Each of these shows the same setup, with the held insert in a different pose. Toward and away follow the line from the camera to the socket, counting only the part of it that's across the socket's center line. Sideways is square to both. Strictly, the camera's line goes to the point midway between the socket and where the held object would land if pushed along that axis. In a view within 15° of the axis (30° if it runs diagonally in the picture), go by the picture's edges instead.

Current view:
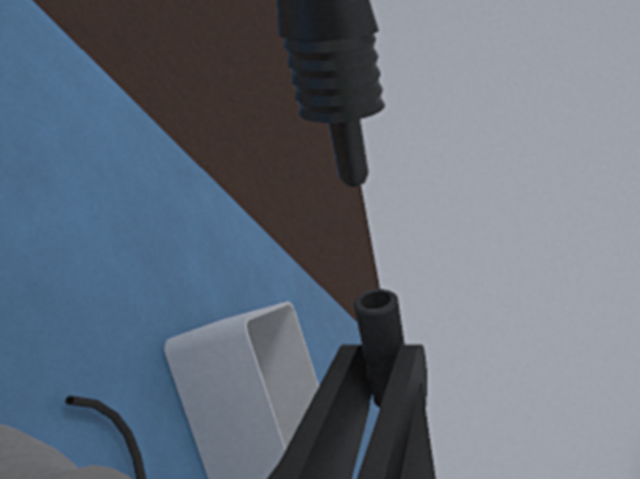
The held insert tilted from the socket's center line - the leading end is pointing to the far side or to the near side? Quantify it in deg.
0 degrees
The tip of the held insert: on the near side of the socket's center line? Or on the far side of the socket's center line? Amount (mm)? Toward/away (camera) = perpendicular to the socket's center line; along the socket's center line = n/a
0.0 mm
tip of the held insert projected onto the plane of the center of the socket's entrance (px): (375, 300)

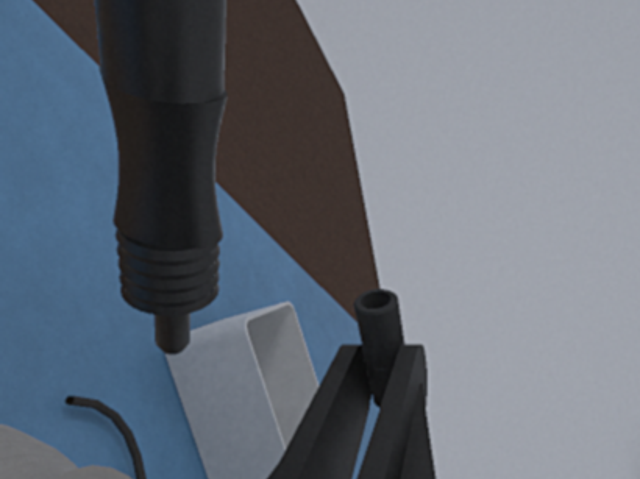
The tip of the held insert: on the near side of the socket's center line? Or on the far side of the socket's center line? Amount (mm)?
1.5 mm to the near side
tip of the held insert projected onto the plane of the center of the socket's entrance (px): (179, 361)

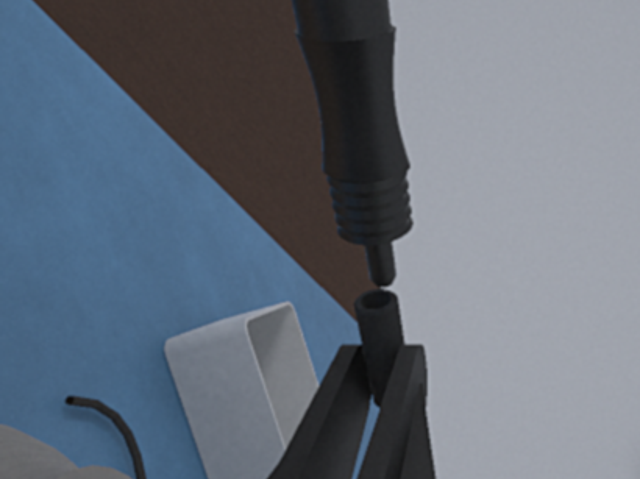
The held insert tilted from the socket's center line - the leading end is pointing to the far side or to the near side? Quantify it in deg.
2 degrees to the far side
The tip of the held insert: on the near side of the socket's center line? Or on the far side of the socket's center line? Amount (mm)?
0.6 mm to the far side
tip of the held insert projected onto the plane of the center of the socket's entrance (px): (386, 296)

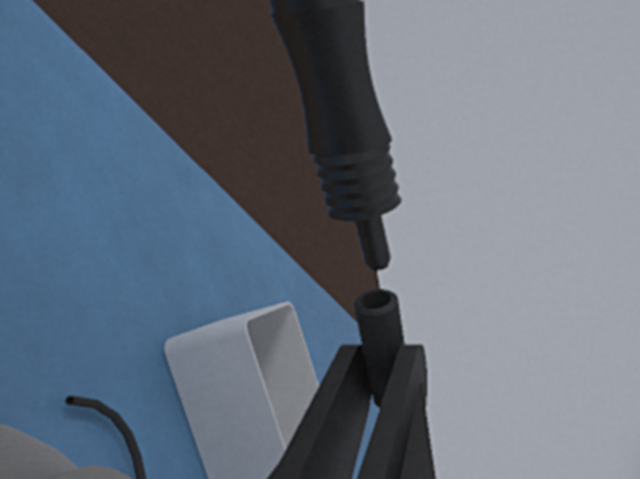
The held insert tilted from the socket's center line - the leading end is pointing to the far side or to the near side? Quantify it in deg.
5 degrees to the near side
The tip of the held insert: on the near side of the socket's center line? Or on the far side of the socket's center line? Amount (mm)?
2.5 mm to the far side
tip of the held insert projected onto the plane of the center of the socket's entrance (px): (383, 290)

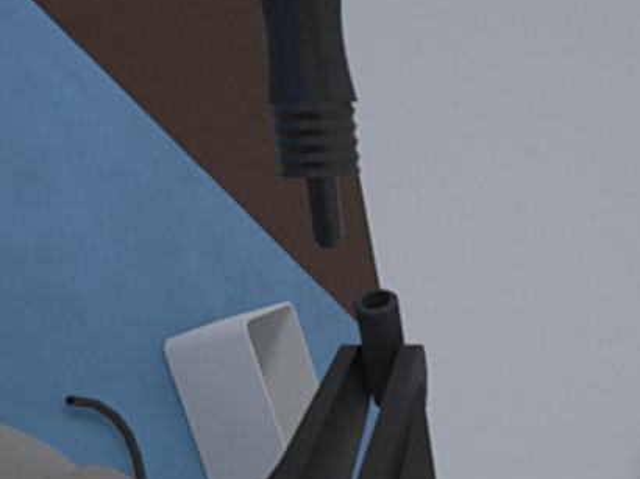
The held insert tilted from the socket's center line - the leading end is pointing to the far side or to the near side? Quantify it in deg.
17 degrees to the near side
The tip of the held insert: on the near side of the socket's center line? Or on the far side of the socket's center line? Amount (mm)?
1.4 mm to the near side
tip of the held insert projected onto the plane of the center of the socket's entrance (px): (343, 310)

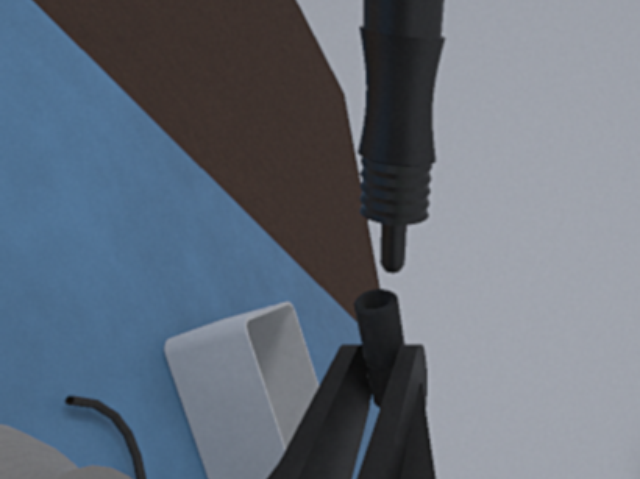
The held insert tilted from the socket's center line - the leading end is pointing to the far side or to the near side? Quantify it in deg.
5 degrees to the near side
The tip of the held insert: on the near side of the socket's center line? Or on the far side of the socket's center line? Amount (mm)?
8.4 mm to the far side
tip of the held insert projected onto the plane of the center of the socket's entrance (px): (392, 271)

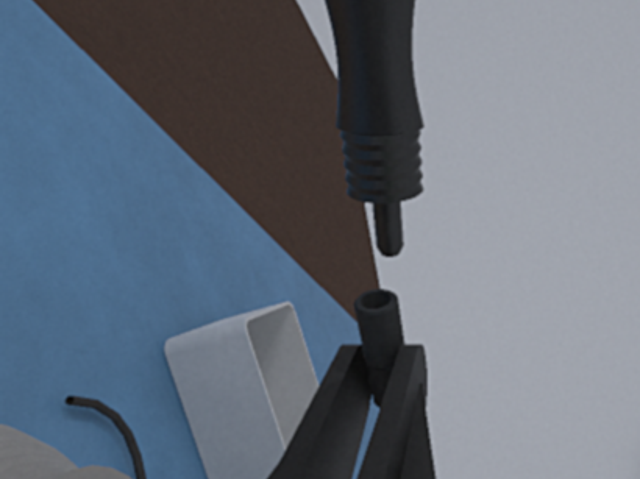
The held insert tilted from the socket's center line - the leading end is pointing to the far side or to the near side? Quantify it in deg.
4 degrees to the near side
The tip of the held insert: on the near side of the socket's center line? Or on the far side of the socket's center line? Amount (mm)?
1.4 mm to the far side
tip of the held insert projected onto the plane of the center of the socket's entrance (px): (396, 292)

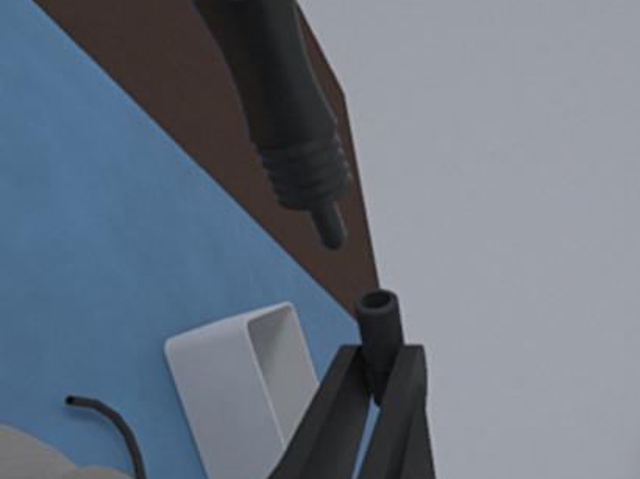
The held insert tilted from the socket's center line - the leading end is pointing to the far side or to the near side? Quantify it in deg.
6 degrees to the far side
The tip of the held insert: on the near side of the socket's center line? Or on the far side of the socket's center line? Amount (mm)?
5.7 mm to the far side
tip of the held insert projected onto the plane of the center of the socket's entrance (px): (344, 287)
